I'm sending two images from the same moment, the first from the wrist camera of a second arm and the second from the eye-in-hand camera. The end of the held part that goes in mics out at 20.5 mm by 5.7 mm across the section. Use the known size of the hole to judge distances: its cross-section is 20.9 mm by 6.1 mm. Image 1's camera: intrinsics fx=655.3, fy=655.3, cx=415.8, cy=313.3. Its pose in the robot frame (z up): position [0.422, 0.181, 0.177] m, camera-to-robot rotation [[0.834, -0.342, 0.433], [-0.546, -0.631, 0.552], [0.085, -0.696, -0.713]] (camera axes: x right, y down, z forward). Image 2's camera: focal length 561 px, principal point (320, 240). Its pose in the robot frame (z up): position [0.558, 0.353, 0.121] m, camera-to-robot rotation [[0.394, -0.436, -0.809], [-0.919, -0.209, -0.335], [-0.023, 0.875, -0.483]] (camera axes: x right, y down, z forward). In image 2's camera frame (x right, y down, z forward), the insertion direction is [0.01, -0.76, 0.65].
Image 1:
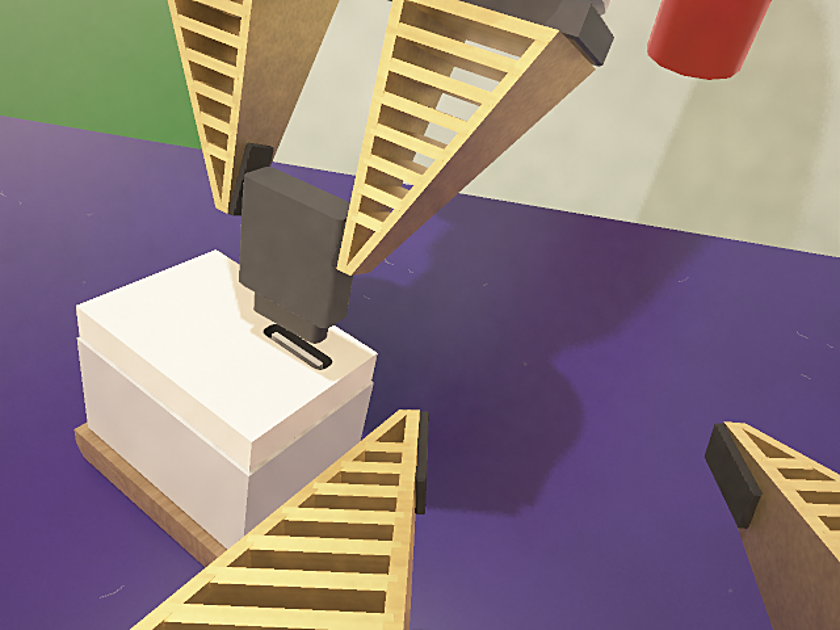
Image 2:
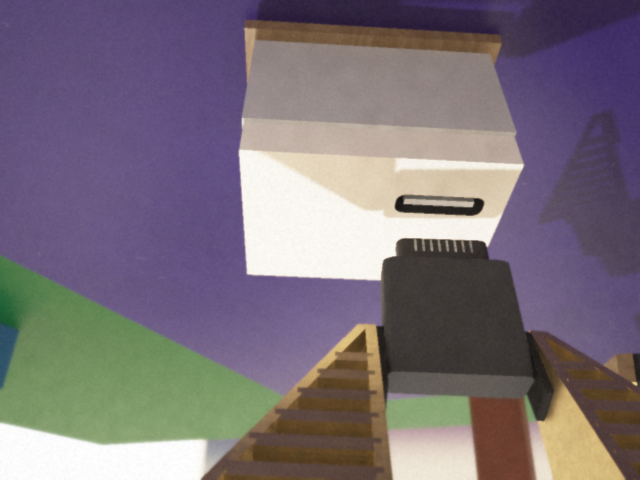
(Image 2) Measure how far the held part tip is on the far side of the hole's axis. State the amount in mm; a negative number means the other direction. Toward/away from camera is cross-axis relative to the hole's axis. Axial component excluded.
3.5
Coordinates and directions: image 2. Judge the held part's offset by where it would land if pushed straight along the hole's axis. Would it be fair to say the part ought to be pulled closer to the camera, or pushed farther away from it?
pulled
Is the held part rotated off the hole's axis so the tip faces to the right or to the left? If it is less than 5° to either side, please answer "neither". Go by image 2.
neither
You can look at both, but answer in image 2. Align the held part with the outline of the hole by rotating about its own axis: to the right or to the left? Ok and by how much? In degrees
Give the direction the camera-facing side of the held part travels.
right, 3.3°
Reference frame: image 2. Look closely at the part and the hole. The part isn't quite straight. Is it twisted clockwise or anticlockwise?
anticlockwise
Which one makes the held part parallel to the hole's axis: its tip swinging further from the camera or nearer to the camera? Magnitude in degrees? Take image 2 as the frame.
nearer, 1.7°
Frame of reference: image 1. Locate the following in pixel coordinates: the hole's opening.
(297, 346)
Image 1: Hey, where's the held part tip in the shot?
(289, 322)
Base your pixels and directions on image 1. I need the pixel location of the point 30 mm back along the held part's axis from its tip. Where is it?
(300, 211)
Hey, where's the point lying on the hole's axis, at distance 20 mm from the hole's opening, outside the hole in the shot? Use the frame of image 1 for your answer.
(305, 282)
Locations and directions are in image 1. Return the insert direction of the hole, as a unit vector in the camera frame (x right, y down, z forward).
[-0.20, 0.79, 0.58]
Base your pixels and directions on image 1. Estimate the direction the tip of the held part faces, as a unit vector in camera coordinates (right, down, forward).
[-0.19, 0.81, 0.55]
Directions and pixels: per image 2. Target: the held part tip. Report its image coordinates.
(440, 246)
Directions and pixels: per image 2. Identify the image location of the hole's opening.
(439, 205)
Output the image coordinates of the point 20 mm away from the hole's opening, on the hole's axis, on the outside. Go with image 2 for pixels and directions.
(451, 273)
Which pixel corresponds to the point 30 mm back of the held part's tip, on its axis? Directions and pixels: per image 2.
(455, 363)
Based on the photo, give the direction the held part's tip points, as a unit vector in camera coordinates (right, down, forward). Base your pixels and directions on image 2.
[0.05, -0.75, 0.66]
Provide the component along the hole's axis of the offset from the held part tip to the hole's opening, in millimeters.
9.4 mm
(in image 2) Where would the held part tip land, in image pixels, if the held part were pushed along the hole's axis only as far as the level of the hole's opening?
(435, 216)
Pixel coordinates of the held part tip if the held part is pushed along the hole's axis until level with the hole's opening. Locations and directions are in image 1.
(286, 352)
